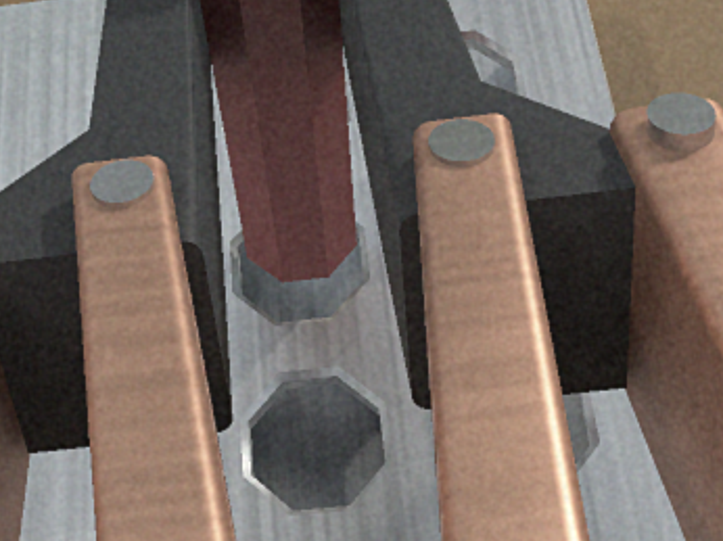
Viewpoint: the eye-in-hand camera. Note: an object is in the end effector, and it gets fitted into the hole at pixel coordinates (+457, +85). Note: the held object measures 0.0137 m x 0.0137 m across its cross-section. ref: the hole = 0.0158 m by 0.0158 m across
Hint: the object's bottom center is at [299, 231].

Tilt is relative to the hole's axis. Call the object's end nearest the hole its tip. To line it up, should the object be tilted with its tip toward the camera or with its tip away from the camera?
Tilt it 2° with its tip away from the camera.

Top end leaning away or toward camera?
away

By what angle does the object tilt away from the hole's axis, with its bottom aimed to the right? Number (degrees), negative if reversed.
-3

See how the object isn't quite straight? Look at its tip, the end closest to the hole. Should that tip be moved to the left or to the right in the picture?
Right

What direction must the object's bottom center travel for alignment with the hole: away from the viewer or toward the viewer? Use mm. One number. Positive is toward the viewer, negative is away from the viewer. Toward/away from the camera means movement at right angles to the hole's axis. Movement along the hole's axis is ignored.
-22.3

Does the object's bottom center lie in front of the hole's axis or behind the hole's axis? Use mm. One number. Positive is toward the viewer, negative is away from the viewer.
+22.3

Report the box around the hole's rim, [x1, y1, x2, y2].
[397, 36, 519, 136]

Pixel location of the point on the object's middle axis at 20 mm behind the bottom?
[287, 141]

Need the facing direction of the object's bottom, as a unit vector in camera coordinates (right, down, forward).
[0.13, 0.63, 0.76]

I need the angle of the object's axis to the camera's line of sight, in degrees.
31

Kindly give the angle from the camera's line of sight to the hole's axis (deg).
34

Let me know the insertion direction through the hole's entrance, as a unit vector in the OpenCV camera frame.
[0.17, 0.60, 0.78]

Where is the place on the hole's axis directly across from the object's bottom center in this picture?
[456, 64]

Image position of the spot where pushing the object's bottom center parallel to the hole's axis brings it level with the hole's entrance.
[303, 249]
